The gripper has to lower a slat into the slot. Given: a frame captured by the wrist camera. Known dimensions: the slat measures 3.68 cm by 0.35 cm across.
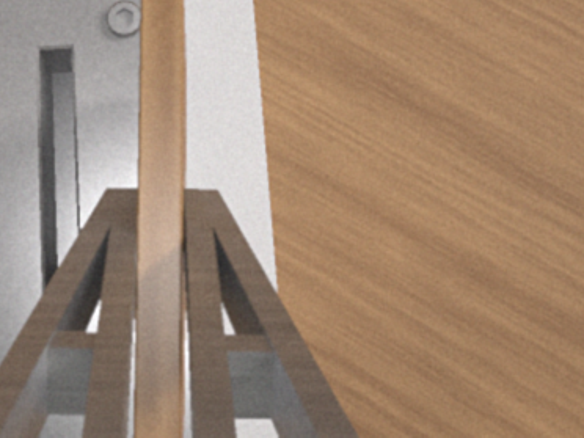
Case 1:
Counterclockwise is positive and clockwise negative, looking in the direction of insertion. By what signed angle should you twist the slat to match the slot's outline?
+4°

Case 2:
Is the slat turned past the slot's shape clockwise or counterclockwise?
clockwise

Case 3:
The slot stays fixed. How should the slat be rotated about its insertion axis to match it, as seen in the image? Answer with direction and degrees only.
counterclockwise 4 degrees

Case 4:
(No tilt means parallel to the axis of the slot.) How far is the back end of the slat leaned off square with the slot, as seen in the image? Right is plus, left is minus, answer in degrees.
-2°

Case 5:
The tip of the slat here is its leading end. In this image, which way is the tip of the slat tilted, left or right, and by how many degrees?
Right, 2 degrees

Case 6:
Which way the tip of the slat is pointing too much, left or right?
It points too much to the right.

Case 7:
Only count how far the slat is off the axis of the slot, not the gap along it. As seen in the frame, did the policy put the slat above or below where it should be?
Below

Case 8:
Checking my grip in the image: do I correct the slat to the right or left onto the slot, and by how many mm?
Left, 13.5 mm

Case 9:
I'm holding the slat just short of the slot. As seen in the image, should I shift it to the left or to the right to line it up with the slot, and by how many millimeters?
To the left, 13.5 mm

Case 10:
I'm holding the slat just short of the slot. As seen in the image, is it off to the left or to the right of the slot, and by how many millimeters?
To the right, 13.5 mm
